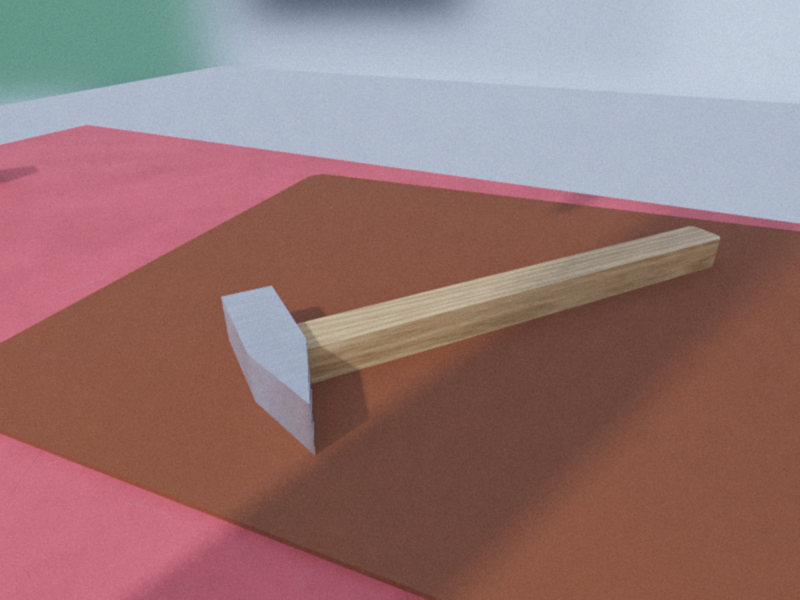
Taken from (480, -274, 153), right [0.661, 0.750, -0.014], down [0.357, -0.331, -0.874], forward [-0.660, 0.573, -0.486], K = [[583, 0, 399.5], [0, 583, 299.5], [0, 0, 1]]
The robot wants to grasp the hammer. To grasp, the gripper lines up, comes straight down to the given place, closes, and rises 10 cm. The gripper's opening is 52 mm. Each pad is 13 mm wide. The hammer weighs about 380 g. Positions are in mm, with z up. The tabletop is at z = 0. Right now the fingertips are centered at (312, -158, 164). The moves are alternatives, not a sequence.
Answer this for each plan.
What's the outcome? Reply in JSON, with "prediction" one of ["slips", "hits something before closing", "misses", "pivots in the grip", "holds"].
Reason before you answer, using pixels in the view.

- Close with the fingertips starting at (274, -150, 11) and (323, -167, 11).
Open fingertips: (313, 318) and (345, 380)
Their height above the table: 11 mm
Way in: clear.
The fingers overlap it by 7 mm from their tips.
Width at the pads: 22 mm
Once gripped, the pads press on it head-on.
Weight: about 380 g
Center of mass: (317, 341), 4 mm horizontally from the middle of where it's gripped
The pads can hold that.
Answer: {"prediction": "holds"}

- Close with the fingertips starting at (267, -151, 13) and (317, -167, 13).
Open fingertips: (302, 311) and (337, 369)
Their height above the table: 13 mm
Way in: clear.
The fingers overlap it by 5 mm from their tips.
Width at the pads: 21 mm
Once gripped, the pads press on it head-on.
Weight: about 380 g
Center of mass: (317, 341), 3 mm horizontally from the middle of where it's gripped
The pads can hold that.
Answer: {"prediction": "holds"}

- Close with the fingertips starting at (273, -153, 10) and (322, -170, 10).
Open fingertips: (307, 323) and (339, 384)
Their height above the table: 10 mm
Way in: clear.
The fingers overlap it by 8 mm from their tips.
Width at the pads: 22 mm
Once gripped, the pads press on it head-on.
Weight: about 380 g
Center of mass: (317, 341), 2 mm horizontally from the middle of where it's gripped
The pads can hold that.
Answer: {"prediction": "holds"}

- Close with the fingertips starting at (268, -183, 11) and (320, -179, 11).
Open fingertips: (245, 341) and (317, 391)
Their height above the table: 11 mm
Way in: a finger hits the hammer at (303, 373).
Answer: {"prediction": "hits something before closing"}

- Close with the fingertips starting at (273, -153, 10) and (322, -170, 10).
Open fingertips: (306, 323) and (338, 385)
Their height above the table: 10 mm
Way in: clear.
The fingers overlap it by 8 mm from their tips.
Width at the pads: 21 mm
Once gripped, the pads press on it head-on.
Weight: about 380 g
Center of mass: (317, 341), 2 mm horizontally from the middle of where it's gripped
The pads can hold that.
Answer: {"prediction": "holds"}
